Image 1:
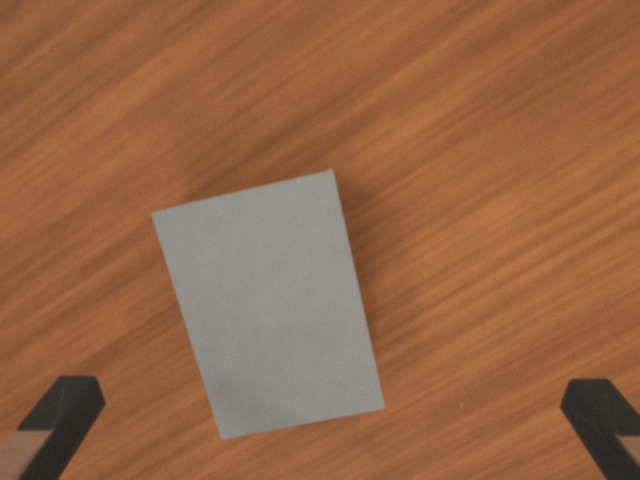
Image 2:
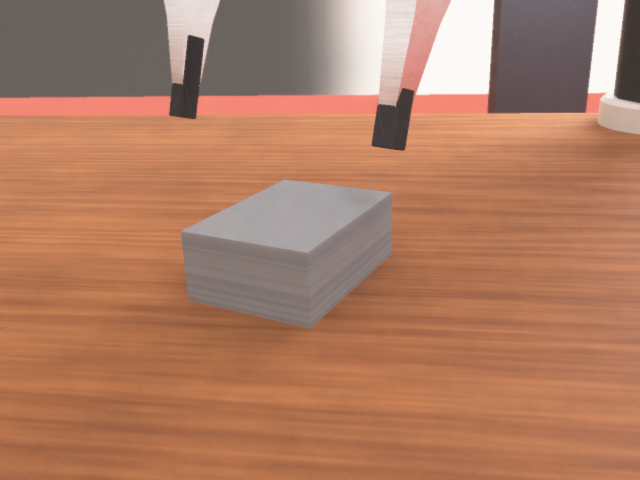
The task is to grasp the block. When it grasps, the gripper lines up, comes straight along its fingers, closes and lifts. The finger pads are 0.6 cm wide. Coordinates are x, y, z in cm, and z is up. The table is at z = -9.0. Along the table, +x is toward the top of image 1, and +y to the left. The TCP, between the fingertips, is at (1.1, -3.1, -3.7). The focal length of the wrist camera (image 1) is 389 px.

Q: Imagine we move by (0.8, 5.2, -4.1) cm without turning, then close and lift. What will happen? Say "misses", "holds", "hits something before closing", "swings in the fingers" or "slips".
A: hits something before closing
